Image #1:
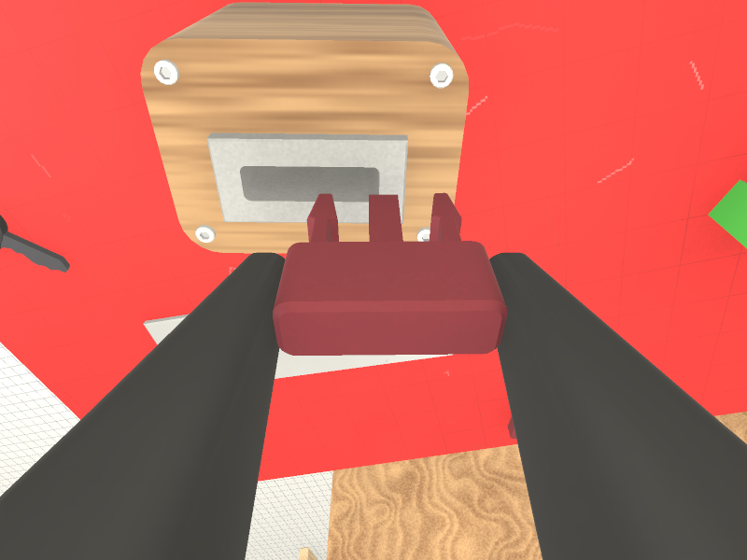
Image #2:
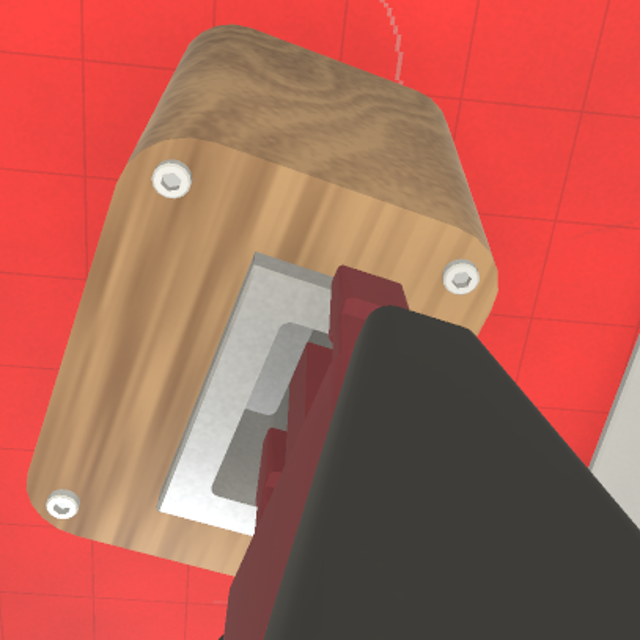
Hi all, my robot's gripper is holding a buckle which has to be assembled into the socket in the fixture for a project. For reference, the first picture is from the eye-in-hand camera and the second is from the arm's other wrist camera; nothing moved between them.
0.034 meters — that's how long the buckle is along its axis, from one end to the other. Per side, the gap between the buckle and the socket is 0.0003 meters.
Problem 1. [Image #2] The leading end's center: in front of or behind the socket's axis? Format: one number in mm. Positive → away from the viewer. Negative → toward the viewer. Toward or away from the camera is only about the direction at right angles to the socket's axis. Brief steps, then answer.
Image #2: leading end at [329, 368], socket at [274, 420]
Image #1: leading end at [383, 209], socket at [310, 184]
Let g be the gap along the axis, d the offset away from image #2's camera, and s the offset to the right in image #2
s ≈ 6.0 mm
In image #2 it looks -5.8 mm out along the axis: 0.64 g + 0.77 d - 0.03 s = -5.8
In image #1 it looks 14.5 mm across the axis (right is positive): -0.83 d + 0.56 s = 14.5
Solving: g = 7.4 mm, d = -13.4 mm
Answer: -13.4
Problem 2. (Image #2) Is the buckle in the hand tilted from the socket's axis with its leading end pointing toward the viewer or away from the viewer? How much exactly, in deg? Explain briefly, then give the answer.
Leading end at [329, 368]
10 mm back along its center line: [330, 429]
If it were straight, that would be at [329, 430]
The difference has a component of 0.9 px toward the viewer
At about 8.14 px/mm, that's 0.9 / 8.14 = 0.1 mm
Its rear end leans asin(0.1 / 10) = 1° that way, so its leading end points away from the viewer
Answer: away, 1°
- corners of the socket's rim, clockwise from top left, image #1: [238, 165], [379, 167], [379, 202], [244, 200]
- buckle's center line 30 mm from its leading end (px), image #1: [388, 312]
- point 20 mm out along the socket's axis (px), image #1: [298, 236]
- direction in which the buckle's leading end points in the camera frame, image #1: [-0.01, -0.61, 0.80]
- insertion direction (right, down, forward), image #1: [0.00, -0.61, 0.80]
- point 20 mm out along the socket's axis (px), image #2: [263, 550]
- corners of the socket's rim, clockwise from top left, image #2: [282, 319], [346, 339], [266, 509], [208, 493]
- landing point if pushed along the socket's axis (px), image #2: [329, 329]
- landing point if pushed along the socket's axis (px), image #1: [382, 192]
